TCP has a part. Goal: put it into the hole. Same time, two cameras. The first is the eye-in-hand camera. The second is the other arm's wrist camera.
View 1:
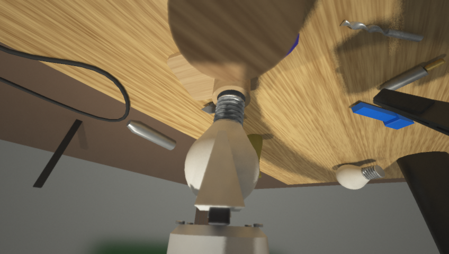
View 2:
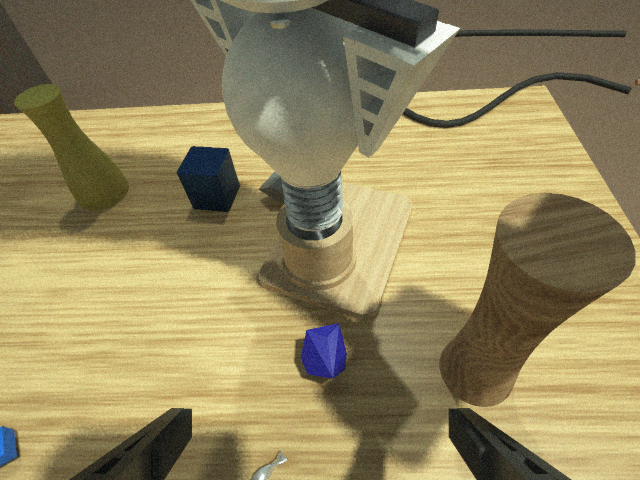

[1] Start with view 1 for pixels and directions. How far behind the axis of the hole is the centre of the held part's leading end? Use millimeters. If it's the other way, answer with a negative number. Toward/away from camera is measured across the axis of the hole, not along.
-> -0.9

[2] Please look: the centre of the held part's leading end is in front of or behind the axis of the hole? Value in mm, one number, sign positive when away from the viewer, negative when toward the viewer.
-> -0.9

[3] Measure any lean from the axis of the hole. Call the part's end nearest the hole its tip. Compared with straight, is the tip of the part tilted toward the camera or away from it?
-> The tip is tilted 3° toward the camera.

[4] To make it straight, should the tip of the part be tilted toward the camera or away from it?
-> The tip should be tilted 3° away from the camera.
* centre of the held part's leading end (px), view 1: (230, 102)
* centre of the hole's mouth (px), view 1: (231, 99)
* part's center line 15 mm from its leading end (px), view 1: (228, 116)
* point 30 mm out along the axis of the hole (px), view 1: (229, 127)
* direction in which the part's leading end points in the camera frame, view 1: [0.14, -0.89, 0.44]
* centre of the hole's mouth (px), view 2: (314, 218)
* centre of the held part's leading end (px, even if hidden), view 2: (314, 212)
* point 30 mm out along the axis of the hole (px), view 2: (308, 169)
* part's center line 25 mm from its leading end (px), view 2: (310, 168)
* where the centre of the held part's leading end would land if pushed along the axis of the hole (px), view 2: (315, 219)
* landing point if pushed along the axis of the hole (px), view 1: (231, 99)
